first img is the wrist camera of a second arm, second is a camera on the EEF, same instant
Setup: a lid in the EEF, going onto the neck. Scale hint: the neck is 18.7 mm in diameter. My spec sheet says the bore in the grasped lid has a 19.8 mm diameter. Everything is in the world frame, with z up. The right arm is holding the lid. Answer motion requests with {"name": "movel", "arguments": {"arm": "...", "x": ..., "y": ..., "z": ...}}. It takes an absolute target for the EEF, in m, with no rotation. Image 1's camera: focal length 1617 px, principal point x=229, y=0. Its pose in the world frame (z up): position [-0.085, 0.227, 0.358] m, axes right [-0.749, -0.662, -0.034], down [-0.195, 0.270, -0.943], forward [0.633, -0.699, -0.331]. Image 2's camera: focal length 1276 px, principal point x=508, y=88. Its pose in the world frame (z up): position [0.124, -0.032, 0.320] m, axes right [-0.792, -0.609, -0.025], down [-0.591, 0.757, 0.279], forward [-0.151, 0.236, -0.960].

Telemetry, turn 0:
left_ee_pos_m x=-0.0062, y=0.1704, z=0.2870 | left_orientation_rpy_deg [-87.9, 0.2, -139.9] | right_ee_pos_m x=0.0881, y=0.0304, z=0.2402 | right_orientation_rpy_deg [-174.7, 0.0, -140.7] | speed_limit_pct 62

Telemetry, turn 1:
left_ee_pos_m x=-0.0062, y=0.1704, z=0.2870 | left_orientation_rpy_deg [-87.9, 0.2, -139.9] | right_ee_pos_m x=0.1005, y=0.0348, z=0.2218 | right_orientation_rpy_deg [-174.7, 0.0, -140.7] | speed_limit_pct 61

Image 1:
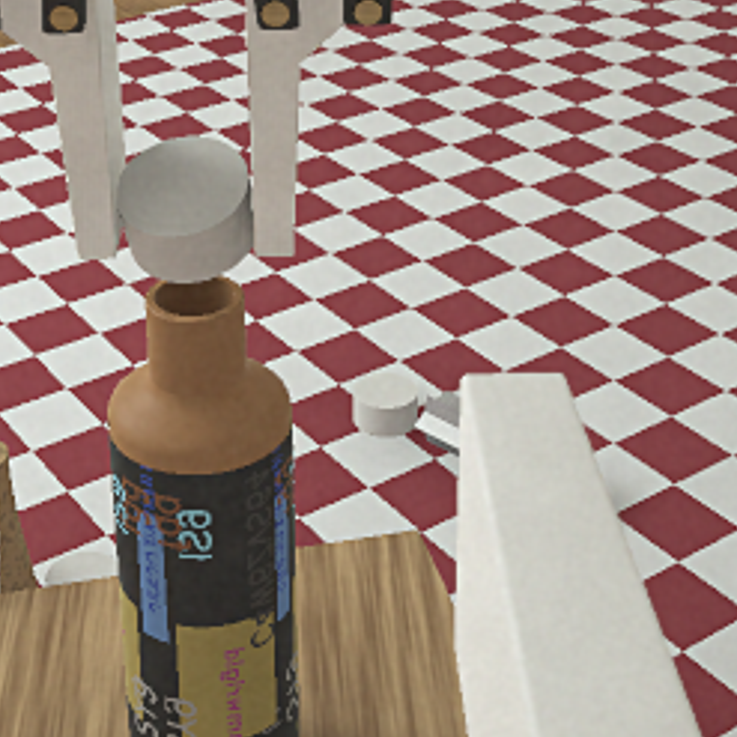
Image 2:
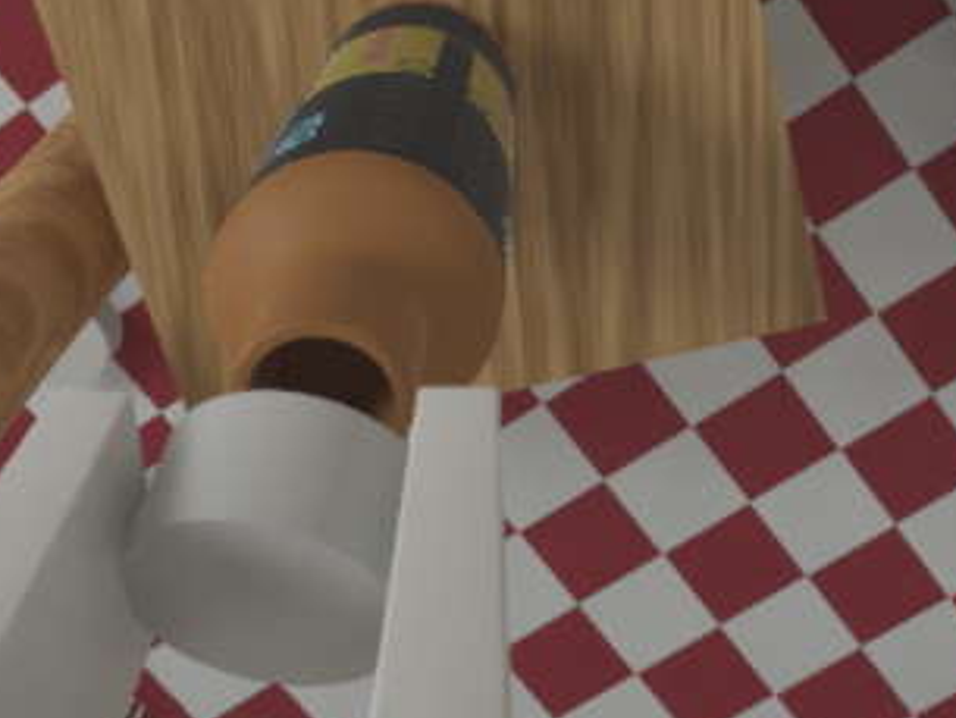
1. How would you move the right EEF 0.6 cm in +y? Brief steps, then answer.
Now at x=0.1005, y=0.0348, z=0.2218
Move by x=0.0000, y=0.0060, z=0.0000
x: 0.1005 + 0.0000 = 0.1005
y: 0.0348 + 0.0060 = 0.0408
z: 0.2218 + 0.0000 = 0.2218
Answer: {"name": "movel", "arguments": {"arm": "right", "x": 0.1005, "y": 0.0408, "z": 0.2218}}
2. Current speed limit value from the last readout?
61%
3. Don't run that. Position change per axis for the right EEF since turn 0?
x=0.0124, y=0.0044, z=-0.0184
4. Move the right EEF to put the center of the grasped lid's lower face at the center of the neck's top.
{"name": "movel", "arguments": {"arm": "right", "x": 0.1007, "y": 0.0353, "z": 0.2088}}
